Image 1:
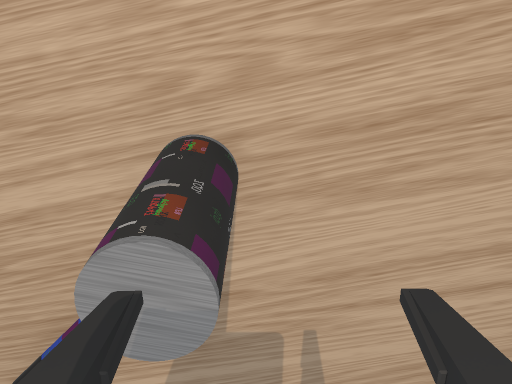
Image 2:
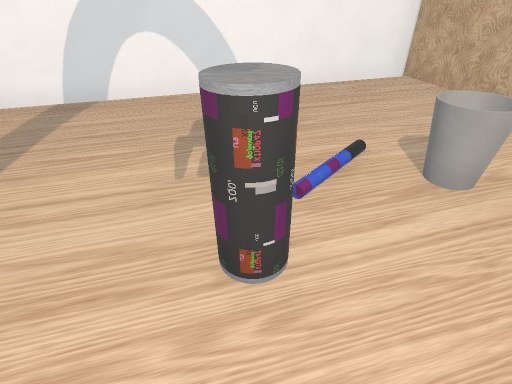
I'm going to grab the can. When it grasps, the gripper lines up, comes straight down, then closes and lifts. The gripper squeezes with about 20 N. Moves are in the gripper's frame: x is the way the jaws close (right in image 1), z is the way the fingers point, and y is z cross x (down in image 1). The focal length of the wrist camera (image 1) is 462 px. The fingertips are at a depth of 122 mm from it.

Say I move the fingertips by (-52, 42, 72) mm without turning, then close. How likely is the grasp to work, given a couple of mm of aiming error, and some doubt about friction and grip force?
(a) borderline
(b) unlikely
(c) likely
a
